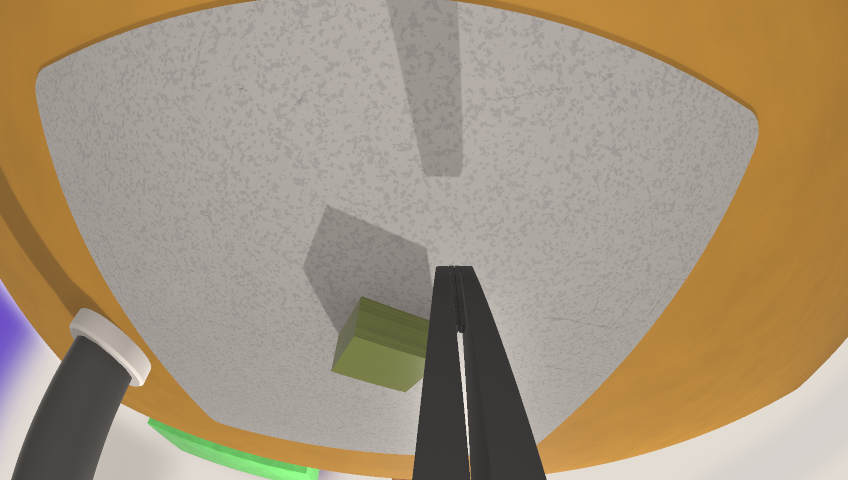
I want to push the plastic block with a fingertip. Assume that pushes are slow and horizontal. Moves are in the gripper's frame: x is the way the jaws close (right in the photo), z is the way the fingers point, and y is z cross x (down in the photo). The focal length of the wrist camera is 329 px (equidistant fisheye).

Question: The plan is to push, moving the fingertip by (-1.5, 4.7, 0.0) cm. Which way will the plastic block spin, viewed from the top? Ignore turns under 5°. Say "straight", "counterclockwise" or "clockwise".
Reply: clockwise

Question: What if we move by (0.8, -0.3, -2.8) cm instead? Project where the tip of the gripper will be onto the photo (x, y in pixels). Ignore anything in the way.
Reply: (489, 327)

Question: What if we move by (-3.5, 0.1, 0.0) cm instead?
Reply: (354, 270)
